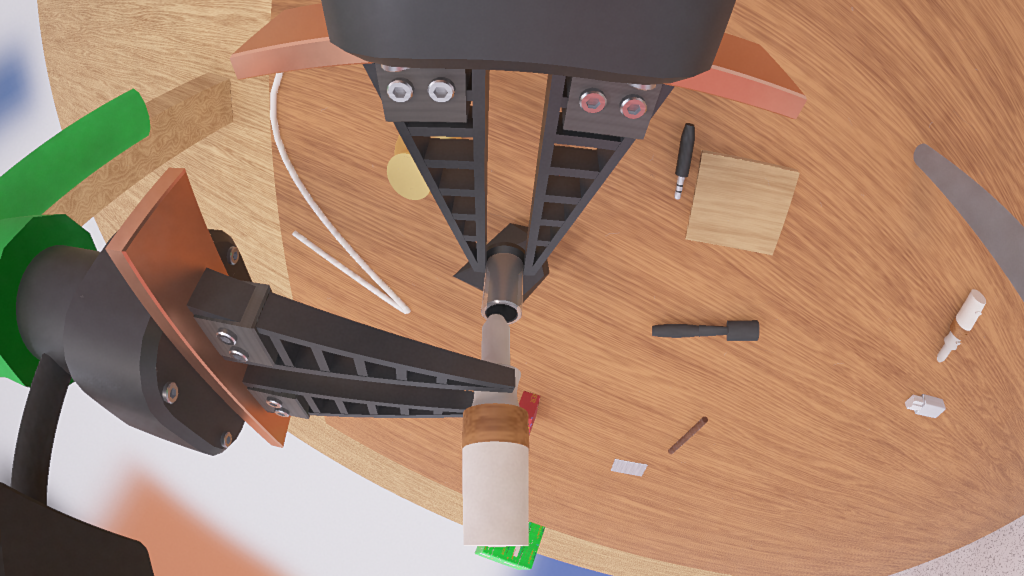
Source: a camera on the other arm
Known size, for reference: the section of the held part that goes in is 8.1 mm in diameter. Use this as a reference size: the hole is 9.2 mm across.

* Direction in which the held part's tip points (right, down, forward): [-0.02, -0.78, 0.62]
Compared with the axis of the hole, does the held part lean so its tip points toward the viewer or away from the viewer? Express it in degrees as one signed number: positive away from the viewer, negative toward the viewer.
-1.2
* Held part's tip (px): [496, 318]
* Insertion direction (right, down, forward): [0.04, -0.77, 0.64]
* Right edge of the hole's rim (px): [516, 315]
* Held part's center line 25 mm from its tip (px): [495, 396]
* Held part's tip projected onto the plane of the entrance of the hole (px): [496, 314]
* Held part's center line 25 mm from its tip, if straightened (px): [490, 395]
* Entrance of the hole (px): [501, 314]
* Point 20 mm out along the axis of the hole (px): [497, 373]
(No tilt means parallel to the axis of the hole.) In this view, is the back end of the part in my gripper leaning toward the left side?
No
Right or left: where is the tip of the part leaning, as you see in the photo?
left
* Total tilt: 3.4 degrees
